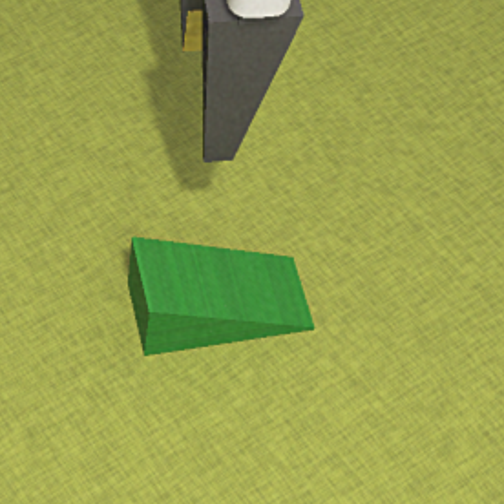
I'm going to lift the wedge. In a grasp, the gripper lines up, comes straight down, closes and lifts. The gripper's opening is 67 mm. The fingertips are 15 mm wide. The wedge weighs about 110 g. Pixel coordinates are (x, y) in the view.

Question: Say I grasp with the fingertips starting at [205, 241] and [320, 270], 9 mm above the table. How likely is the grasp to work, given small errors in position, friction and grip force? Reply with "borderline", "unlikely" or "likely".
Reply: unlikely
